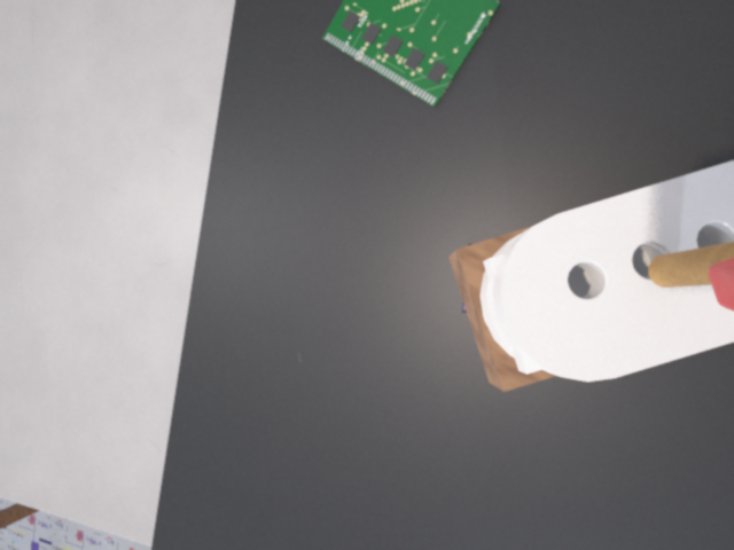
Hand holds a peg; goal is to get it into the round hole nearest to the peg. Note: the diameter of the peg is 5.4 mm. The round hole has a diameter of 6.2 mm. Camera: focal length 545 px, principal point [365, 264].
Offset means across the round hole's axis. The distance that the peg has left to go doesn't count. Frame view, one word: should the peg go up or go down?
up
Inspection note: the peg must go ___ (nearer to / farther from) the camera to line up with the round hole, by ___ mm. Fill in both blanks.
Nearer to, 0.9 mm
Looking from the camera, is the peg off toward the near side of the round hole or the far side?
Far side
